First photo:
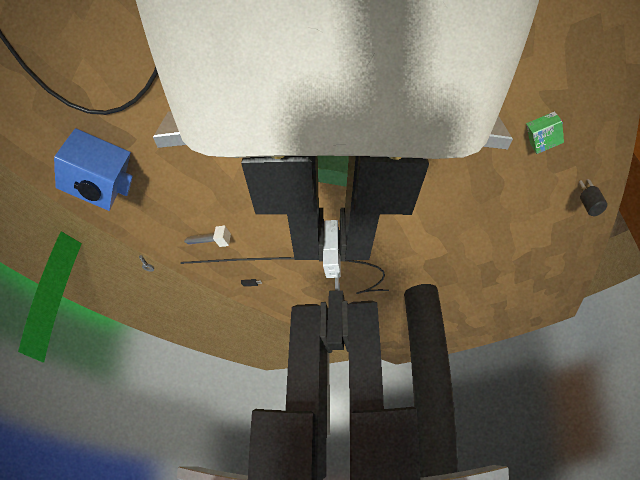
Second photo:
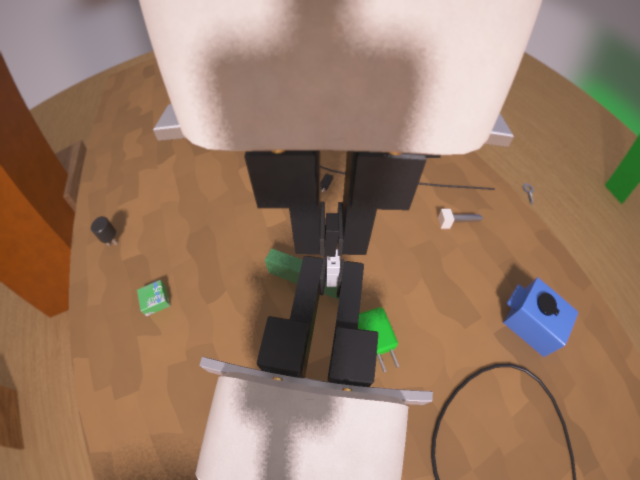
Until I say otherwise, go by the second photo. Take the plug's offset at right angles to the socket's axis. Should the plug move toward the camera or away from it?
away
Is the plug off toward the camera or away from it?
toward
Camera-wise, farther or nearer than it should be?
Nearer
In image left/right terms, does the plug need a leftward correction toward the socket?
No
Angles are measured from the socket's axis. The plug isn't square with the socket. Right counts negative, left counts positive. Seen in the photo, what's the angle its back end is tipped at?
-2°
